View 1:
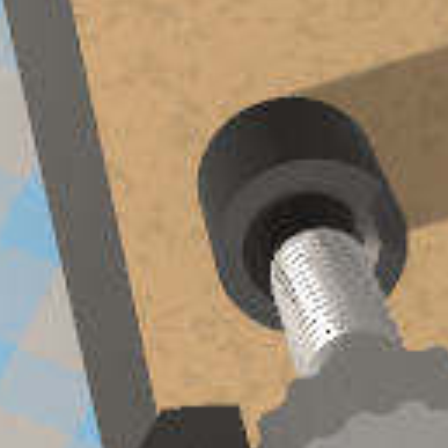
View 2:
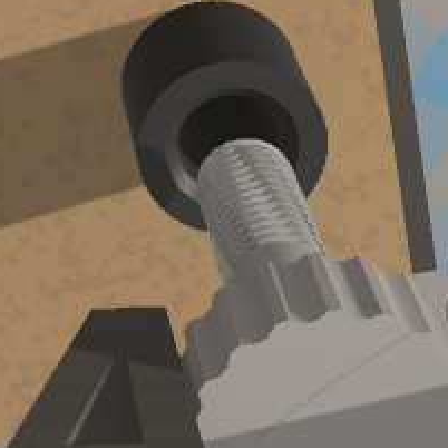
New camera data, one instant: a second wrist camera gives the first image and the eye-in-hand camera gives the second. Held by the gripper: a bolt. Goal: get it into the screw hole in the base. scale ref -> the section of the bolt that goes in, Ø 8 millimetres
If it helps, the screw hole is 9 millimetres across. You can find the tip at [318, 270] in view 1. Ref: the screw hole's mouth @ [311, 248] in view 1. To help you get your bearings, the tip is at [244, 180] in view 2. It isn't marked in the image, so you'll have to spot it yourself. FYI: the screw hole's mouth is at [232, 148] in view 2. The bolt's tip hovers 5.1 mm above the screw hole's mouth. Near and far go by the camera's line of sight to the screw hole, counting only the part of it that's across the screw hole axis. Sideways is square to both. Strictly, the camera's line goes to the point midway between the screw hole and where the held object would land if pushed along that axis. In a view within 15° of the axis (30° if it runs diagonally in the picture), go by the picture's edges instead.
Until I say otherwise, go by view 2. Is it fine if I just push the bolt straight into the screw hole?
Yes. It's lined up and straight, so push it straight in.
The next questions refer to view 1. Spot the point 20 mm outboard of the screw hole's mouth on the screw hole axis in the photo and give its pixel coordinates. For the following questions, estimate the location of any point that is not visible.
[353, 367]
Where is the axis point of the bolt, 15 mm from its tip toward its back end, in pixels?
[351, 362]
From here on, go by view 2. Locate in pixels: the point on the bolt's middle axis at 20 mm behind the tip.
[287, 305]
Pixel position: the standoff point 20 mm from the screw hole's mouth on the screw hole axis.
[273, 265]
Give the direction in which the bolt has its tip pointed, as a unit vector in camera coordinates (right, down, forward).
[0.00, -0.34, 0.94]
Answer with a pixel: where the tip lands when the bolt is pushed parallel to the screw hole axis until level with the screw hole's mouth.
[234, 153]
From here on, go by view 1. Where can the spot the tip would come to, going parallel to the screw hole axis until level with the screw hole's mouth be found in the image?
[309, 243]
